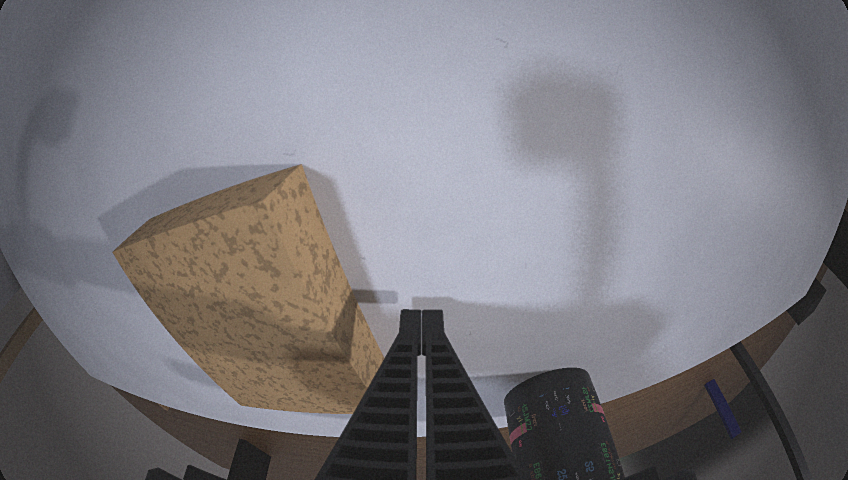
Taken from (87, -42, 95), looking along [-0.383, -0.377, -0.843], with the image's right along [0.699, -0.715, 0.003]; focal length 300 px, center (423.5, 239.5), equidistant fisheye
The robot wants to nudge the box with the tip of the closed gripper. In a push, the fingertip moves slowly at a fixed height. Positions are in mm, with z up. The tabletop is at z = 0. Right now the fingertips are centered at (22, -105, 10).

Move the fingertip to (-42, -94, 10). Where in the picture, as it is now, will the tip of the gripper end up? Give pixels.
(321, 361)

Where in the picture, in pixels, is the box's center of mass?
(254, 323)

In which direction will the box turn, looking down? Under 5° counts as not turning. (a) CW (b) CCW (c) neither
a
